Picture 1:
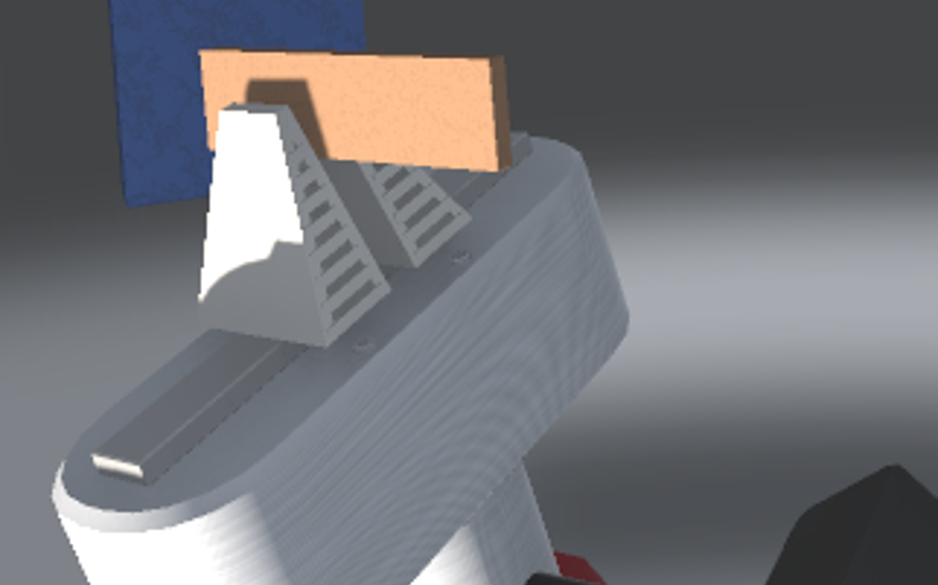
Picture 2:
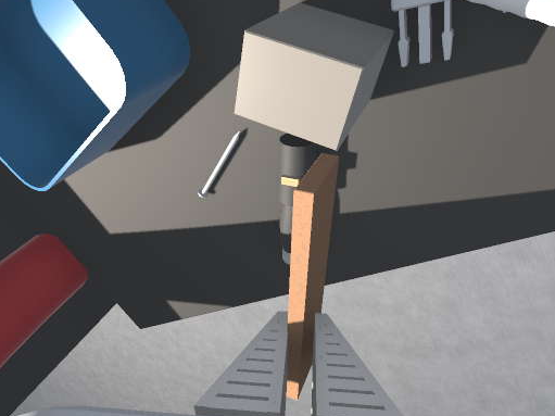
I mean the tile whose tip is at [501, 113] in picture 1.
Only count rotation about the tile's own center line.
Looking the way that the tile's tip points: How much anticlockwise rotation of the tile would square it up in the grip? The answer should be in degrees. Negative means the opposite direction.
-17
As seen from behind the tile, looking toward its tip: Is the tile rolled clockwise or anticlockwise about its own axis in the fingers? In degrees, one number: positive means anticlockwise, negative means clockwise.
17
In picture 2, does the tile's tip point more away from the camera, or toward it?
Toward
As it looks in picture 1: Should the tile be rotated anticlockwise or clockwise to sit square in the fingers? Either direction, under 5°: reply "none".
Anticlockwise
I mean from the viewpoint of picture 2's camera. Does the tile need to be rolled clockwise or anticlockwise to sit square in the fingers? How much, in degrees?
Anticlockwise, 17°
